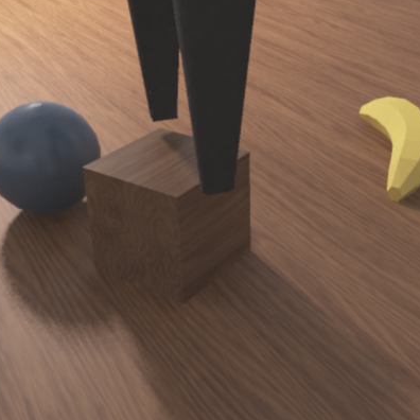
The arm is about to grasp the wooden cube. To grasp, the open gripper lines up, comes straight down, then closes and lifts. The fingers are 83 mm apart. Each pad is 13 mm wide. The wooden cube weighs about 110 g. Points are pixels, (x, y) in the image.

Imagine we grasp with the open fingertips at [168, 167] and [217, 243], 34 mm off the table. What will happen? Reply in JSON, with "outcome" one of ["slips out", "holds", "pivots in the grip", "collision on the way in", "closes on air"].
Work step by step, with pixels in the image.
Way in: a finger hits the wooden cube at [156, 130].
Answer: {"outcome": "collision on the way in"}
